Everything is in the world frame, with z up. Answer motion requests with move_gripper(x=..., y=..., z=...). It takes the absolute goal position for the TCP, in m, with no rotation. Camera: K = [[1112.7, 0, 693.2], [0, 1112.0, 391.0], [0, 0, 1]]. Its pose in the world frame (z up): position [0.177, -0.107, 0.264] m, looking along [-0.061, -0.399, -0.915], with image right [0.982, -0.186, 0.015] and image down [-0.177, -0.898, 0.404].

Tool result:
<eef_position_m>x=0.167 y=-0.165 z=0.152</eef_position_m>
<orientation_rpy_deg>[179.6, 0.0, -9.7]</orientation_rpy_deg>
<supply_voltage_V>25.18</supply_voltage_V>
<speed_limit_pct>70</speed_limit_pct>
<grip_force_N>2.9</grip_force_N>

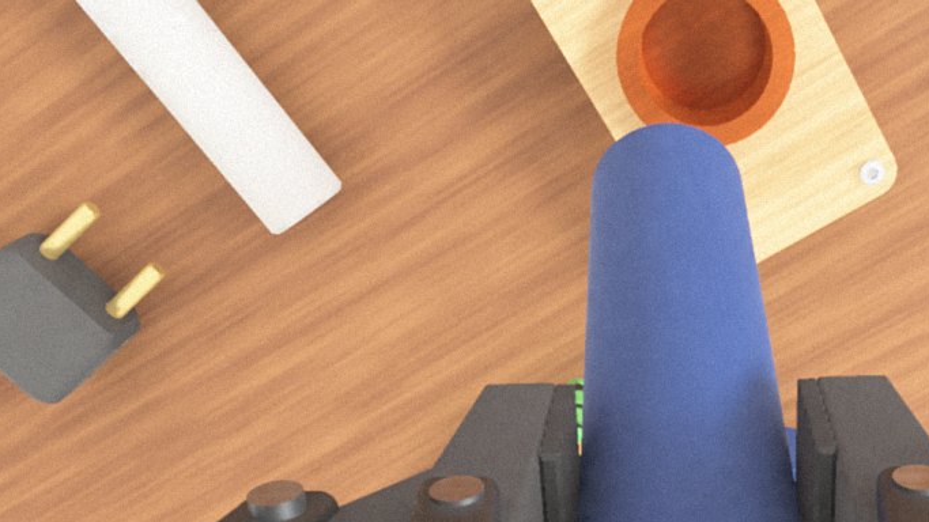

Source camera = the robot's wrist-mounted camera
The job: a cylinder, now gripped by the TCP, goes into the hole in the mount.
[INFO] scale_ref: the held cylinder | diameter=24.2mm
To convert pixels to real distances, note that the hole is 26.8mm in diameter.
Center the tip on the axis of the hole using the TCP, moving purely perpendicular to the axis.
move_gripper(x=0.177, y=-0.153, z=0.152)
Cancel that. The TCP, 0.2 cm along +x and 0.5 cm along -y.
move_gripper(x=0.169, y=-0.170, z=0.152)
